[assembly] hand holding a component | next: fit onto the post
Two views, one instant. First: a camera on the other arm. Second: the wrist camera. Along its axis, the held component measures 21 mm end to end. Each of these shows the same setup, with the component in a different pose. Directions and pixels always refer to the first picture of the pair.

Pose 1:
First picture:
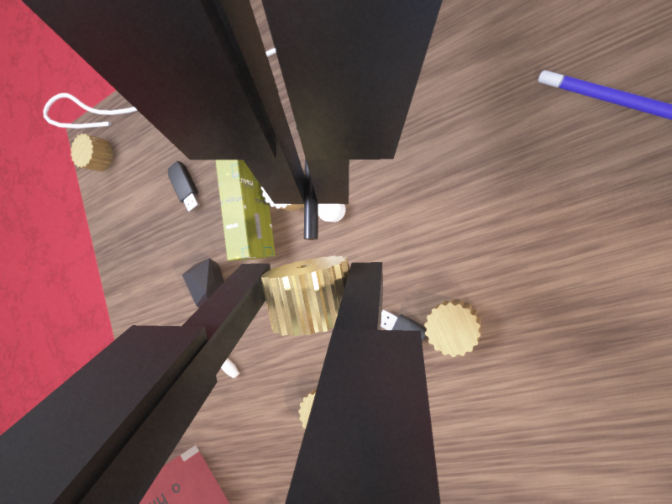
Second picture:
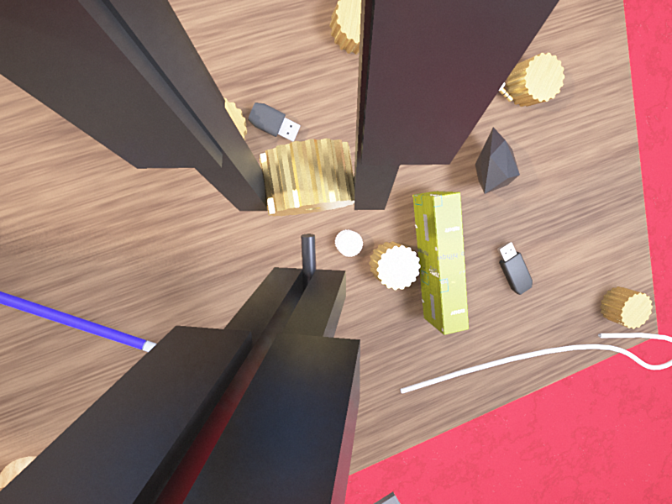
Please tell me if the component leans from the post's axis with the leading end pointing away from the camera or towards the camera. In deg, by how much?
13.3° towards
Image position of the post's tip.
(310, 239)
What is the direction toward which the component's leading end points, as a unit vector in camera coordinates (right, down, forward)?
[-0.19, -0.97, -0.14]

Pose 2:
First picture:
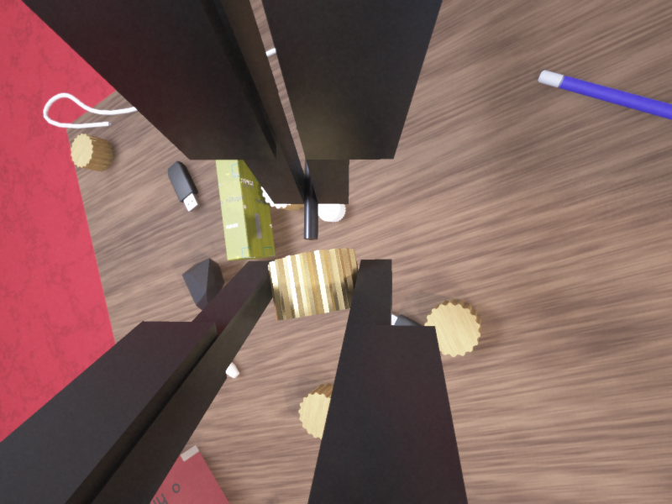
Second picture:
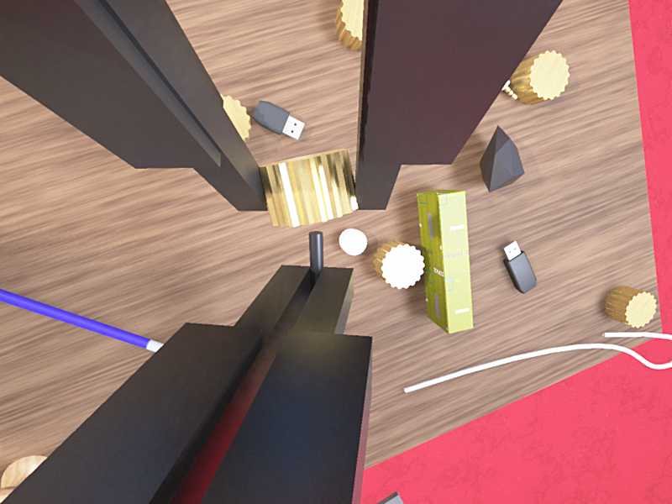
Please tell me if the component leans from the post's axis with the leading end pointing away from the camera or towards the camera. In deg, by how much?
2.2° away
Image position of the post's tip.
(310, 239)
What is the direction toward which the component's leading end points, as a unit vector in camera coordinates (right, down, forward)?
[-0.17, -0.98, 0.13]

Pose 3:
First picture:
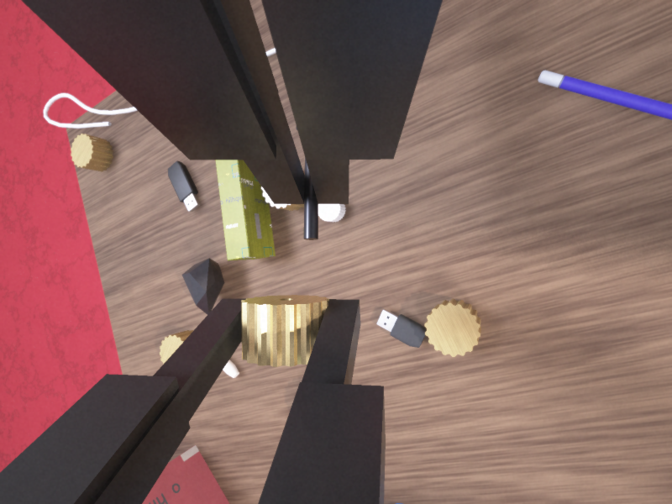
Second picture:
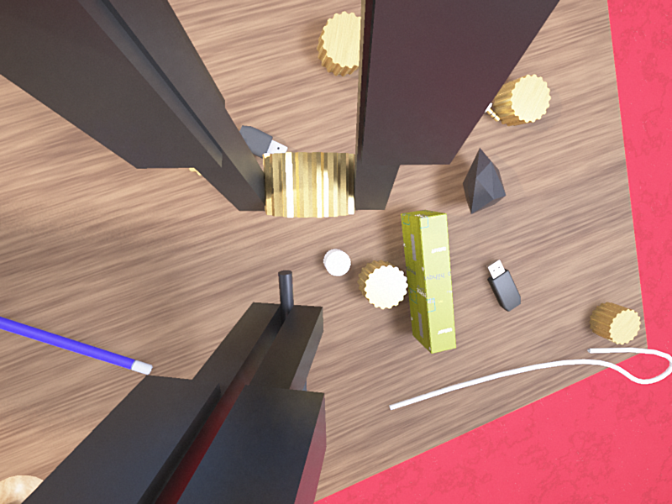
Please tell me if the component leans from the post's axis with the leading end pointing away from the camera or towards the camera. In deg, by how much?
5.5° towards
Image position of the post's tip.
(310, 239)
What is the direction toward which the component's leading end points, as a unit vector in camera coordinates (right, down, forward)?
[-0.01, -1.00, 0.01]

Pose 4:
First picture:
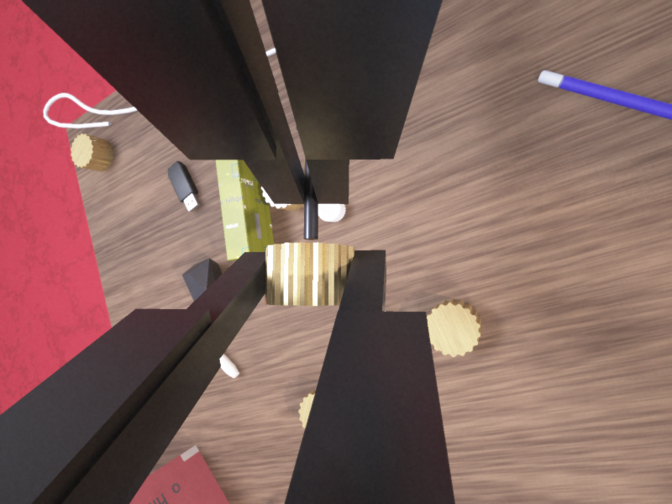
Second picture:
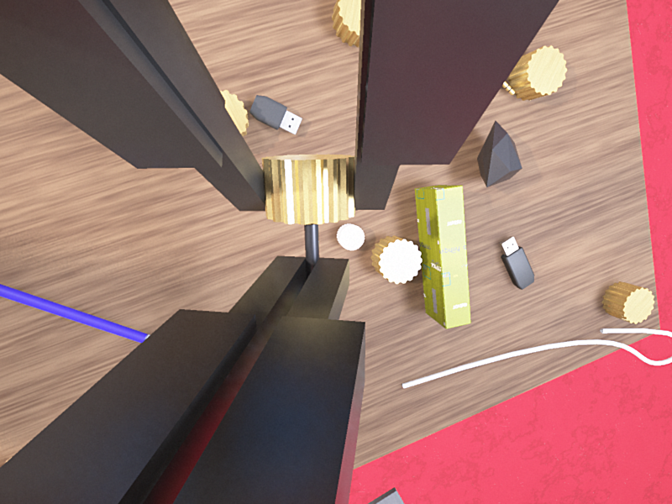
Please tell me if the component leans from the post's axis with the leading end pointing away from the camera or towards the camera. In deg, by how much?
0.0°
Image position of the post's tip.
(310, 239)
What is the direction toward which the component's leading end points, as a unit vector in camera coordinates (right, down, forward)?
[0.00, -0.99, 0.11]
